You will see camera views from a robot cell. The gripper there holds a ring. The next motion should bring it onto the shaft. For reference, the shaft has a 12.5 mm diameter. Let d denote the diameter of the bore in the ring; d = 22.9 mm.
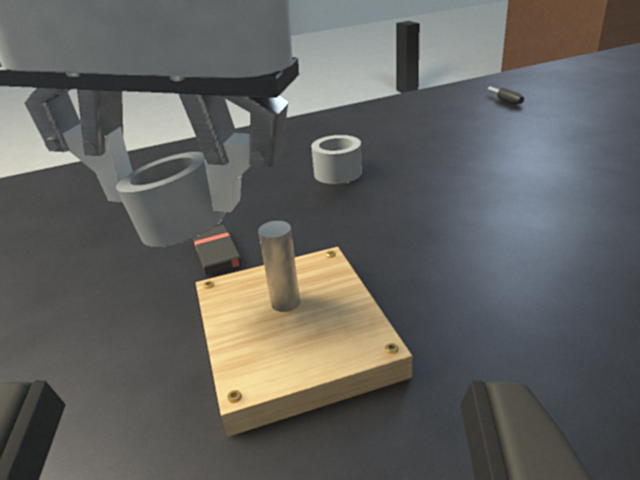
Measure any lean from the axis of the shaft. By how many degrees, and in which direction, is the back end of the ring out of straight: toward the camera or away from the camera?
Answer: 6°, away from the camera
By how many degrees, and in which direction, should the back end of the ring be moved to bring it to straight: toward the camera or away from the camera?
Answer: 6°, toward the camera
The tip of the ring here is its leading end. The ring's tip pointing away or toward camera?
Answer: toward
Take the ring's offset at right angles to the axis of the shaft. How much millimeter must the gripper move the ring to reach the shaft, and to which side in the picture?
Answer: 32 mm to the right
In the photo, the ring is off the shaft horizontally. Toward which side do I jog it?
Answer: The right side
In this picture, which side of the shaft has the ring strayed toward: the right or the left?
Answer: It has strayed toward the left.
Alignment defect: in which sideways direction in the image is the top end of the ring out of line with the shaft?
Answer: Left
